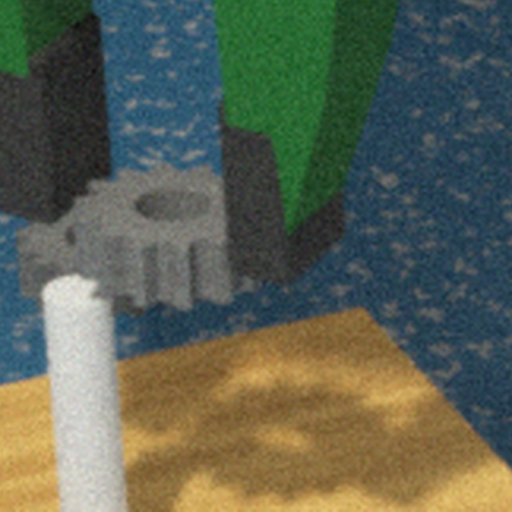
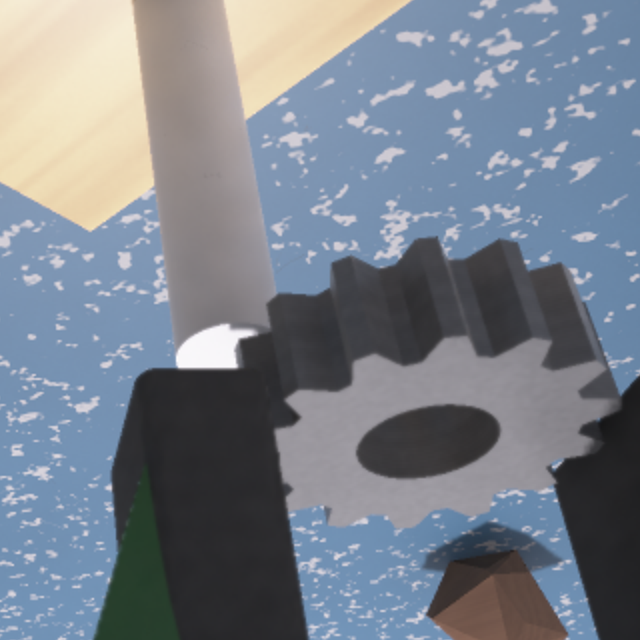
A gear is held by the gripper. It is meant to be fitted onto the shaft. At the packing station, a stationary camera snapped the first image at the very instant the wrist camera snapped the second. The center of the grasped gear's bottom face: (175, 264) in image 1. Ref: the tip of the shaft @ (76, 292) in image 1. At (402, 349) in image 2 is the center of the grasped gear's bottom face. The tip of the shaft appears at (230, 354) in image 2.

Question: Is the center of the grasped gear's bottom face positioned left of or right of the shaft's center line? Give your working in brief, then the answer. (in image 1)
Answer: Leading end at (175, 264), shaft at (76, 292)
Gap along the axis ≈ 4.5 mm
Pushed straight on, it lands at (177, 290)
Its miss has a component of 100.2 px right
Scale that way ≈ 6.52 px/mm
Offset = 100.2 / 6.52 = 15.4 mm
=> Right
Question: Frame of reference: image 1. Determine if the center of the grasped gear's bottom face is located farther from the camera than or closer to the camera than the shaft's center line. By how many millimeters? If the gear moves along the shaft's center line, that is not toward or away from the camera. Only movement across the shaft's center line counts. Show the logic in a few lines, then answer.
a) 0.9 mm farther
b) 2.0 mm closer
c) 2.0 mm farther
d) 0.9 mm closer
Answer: Image 1: leading end at (175, 264), shaft at (76, 292)
Image 2: leading end at (402, 349), shaft at (230, 354)
Let g be the gap along the axis, d the offset away from image 1's camera, and s the offset to the right in image 1
s ≈ 15.4 mm
In image 1 it looks 3.4 mm out along the axis: 0.87 g + 0.49 d - 0.01 s = 3.4
In image 2 it looks 1.9 mm out along the axis: 0.84 g - 0.52 d - 0.16 s = 1.9
Solving: g = 4.6 mm, d = -0.9 mm
=> d
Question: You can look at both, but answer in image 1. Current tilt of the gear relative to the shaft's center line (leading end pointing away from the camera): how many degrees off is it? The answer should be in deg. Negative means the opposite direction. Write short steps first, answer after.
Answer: If it were straight, the gear would be seen about 61° from end-on
It's seen about 64° from end-on
Its tail end leans 64 - 61 = 3° farther from the camera, so its leading end points closer to the camera
=> -3
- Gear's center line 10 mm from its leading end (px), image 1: (172, 205)
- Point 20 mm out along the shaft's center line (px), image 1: (67, 176)
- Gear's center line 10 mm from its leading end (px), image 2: (427, 442)
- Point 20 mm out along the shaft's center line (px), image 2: (259, 542)
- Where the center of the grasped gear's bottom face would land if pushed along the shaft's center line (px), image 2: (393, 308)
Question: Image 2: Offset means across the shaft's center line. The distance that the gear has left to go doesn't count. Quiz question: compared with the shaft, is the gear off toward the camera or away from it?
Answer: Toward it
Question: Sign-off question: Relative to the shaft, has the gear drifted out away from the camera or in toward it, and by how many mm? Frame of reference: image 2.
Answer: In toward the camera, 2.5 mm
